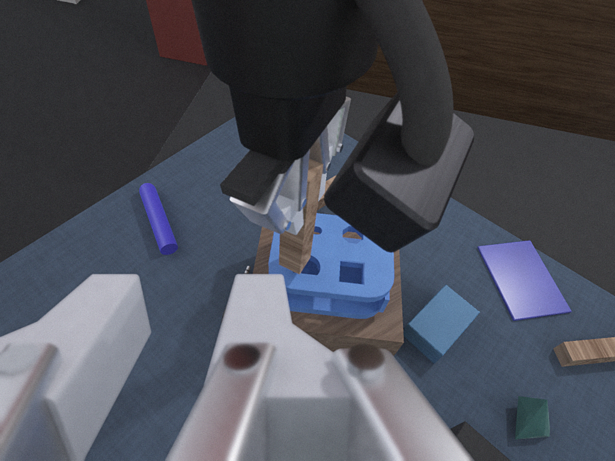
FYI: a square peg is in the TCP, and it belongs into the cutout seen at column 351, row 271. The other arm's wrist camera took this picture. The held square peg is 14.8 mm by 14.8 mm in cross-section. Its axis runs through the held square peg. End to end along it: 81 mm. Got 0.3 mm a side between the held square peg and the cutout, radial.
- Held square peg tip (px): [294, 260]
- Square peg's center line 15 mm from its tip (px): [295, 247]
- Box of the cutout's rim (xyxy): [339, 260, 363, 283]
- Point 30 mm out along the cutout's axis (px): [359, 246]
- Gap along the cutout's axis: 6.7 mm
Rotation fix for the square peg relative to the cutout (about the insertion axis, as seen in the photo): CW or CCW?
CCW
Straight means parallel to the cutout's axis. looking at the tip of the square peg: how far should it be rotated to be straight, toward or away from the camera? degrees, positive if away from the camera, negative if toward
+2°
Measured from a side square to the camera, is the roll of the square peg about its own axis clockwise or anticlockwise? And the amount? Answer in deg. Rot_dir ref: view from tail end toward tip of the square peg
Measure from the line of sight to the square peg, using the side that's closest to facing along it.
24° clockwise
